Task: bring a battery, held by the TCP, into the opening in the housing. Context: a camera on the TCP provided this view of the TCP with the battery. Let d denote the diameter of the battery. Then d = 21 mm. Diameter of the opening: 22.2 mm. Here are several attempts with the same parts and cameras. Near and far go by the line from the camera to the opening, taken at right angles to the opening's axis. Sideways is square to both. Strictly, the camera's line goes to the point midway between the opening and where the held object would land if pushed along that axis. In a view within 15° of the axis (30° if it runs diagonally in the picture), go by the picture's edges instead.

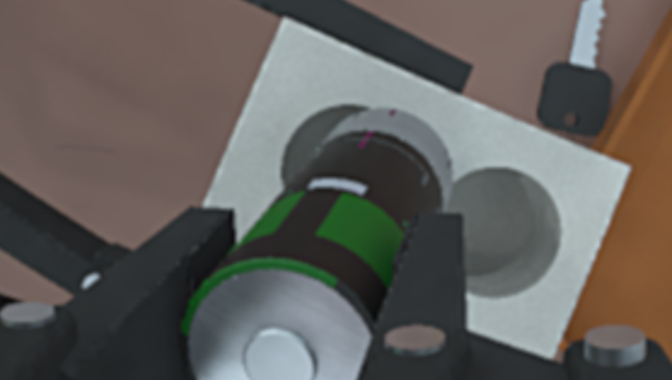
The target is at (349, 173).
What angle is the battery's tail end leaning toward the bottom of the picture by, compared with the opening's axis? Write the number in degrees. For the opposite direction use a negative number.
10
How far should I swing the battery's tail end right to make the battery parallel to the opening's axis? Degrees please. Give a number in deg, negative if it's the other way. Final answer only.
14
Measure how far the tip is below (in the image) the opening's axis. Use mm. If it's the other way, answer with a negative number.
-0.6
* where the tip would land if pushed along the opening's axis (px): (381, 169)
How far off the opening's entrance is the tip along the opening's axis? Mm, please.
Hard to tell when looking along the axis: roughly 0 to 10 mm. A side view would settle it.

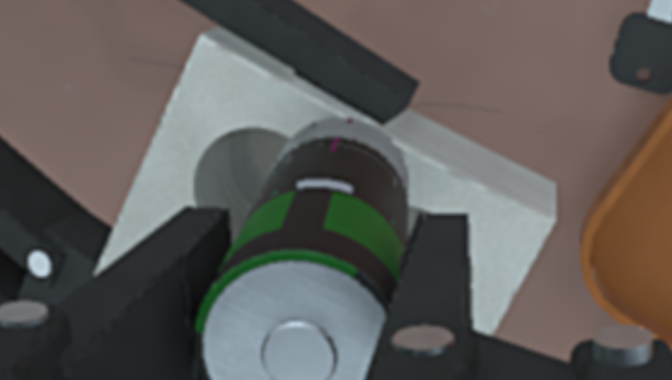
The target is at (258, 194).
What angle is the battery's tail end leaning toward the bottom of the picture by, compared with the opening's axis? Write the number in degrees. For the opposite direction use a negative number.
-2
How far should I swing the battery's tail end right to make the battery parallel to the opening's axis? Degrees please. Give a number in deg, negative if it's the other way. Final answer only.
-7
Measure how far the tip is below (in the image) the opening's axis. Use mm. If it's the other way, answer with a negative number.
-3.0
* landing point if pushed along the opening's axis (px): (343, 179)
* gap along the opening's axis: 1.4 mm

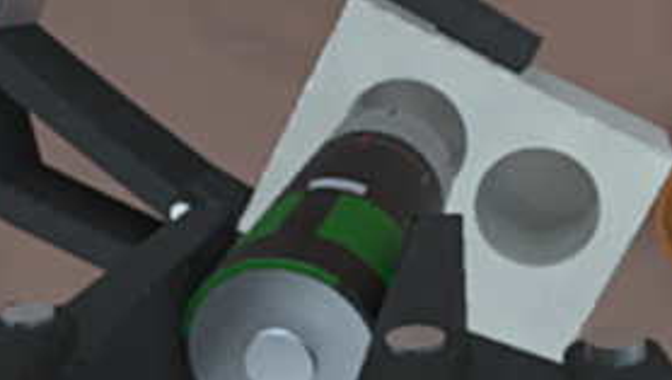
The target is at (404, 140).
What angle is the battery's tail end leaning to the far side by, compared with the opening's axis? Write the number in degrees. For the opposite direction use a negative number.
0
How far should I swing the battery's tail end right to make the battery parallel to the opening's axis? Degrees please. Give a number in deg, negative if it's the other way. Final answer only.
0
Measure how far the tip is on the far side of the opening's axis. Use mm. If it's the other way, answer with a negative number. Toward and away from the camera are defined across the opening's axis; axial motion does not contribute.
0.0
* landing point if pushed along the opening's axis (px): (404, 140)
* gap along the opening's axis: 21.3 mm

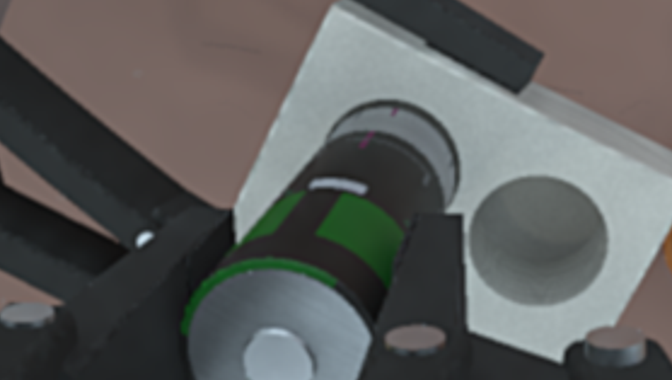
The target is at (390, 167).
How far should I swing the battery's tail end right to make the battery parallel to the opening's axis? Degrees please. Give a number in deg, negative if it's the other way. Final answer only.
0
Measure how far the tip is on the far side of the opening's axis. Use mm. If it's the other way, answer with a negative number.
0.5
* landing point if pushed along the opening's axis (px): (389, 170)
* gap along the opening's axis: 1.5 mm

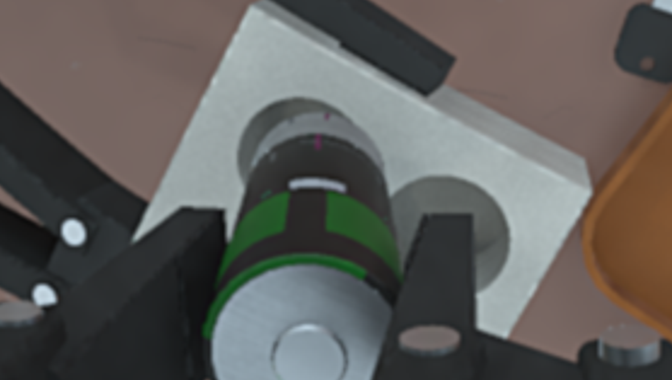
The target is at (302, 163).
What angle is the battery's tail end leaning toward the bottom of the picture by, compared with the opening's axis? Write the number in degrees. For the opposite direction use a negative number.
-1
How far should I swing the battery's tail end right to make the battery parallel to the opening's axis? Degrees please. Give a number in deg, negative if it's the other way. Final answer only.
-9
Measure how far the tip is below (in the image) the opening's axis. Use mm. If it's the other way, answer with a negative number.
0.2
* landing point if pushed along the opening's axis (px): (326, 165)
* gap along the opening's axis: 7.8 mm
